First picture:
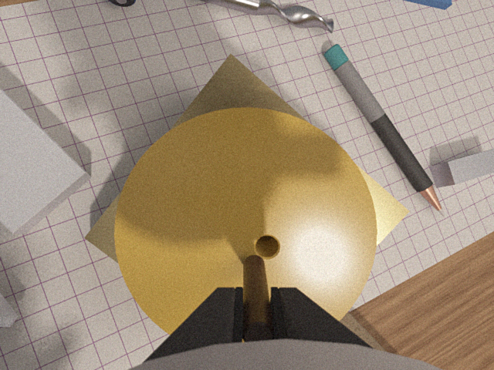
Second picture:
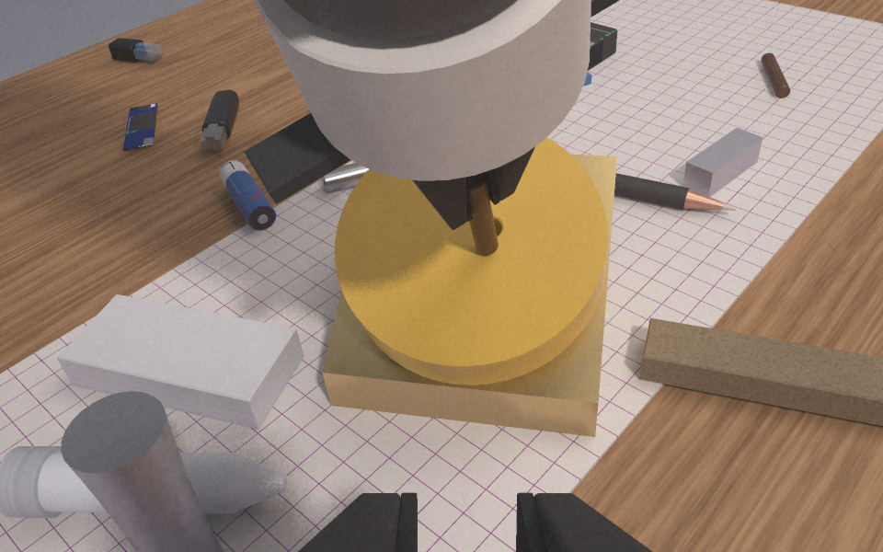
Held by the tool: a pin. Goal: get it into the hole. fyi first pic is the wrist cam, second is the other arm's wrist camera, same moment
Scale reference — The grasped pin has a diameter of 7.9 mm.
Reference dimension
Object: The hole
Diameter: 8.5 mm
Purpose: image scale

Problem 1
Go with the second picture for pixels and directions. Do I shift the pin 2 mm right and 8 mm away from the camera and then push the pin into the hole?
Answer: Yes. It's already straight, so go ahead.
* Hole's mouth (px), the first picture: (267,247)
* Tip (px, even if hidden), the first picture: (254,264)
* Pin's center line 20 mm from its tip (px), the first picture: (255,290)
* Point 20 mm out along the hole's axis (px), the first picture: (271,269)
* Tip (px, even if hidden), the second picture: (487,245)
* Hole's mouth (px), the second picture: (489,227)
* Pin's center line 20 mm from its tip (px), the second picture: (480,217)
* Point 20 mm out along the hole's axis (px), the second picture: (483,198)
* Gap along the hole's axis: 1 mm
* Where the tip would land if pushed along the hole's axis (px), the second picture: (487,247)
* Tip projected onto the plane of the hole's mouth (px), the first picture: (253,262)
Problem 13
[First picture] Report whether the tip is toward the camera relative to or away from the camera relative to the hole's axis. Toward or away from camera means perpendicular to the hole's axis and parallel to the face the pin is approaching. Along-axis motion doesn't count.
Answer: Away
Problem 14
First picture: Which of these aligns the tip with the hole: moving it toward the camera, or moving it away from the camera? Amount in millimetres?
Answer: 6 mm toward
